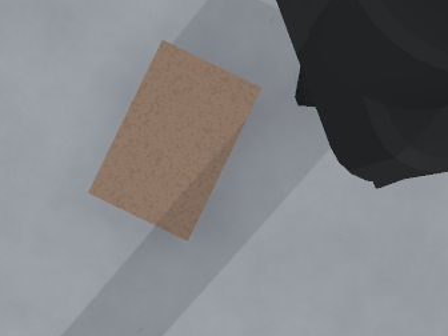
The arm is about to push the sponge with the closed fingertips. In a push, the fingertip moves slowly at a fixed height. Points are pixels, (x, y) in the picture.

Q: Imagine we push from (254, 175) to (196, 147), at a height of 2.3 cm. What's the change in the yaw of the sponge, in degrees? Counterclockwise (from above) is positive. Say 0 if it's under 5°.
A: 0
